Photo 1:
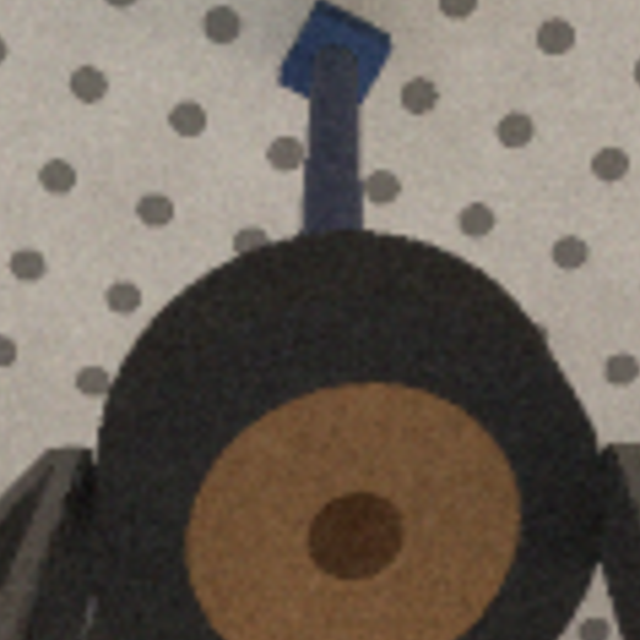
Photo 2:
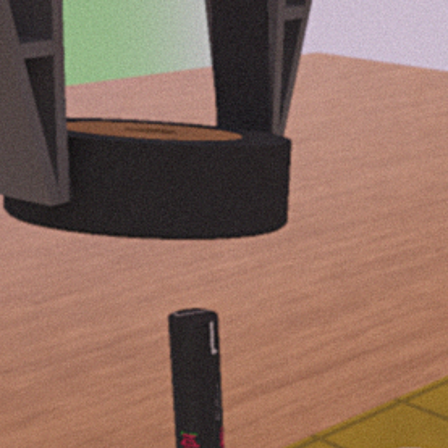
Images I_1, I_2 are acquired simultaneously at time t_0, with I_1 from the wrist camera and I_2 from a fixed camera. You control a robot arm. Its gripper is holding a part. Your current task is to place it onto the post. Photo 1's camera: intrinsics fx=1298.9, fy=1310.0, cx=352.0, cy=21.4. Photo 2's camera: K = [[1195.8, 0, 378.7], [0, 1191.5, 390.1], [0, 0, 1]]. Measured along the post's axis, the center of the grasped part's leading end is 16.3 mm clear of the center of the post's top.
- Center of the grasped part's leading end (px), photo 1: [334, 446]
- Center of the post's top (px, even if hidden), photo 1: [327, 441]
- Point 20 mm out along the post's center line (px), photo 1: [325, 553]
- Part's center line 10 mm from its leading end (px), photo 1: [348, 504]
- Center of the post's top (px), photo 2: [193, 316]
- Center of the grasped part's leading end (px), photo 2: [148, 217]
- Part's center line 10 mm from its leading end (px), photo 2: [150, 159]
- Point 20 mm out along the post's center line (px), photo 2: [187, 206]
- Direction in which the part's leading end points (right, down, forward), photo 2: [-0.08, 0.96, 0.28]
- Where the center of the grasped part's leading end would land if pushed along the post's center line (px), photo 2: [154, 304]
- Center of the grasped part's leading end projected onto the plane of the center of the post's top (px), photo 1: [335, 364]
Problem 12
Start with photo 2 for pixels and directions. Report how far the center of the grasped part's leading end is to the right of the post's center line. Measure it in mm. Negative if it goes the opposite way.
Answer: -6.6
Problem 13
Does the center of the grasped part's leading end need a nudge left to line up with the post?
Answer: No
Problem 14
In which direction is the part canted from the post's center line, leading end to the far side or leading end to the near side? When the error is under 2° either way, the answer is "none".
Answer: Near side
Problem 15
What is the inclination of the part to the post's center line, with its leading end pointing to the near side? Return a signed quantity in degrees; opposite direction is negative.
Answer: +7
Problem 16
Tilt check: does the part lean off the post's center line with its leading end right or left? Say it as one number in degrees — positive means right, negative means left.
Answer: -5
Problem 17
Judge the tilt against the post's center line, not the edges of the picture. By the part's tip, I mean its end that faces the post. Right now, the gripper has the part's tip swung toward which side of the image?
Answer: Left
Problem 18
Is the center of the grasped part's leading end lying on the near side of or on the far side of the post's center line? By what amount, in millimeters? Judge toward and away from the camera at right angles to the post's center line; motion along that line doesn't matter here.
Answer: Far side, 7.6 mm
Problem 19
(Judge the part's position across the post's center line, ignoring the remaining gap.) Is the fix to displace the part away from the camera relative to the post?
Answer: No
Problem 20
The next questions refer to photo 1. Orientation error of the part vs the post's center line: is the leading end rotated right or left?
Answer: Left
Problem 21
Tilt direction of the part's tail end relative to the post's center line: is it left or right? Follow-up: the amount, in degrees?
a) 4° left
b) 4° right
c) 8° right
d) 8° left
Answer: c
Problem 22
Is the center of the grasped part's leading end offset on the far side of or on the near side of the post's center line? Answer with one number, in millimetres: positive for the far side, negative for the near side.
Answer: -10.1
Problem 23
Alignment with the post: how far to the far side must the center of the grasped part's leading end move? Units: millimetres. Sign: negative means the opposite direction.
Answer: +10.1
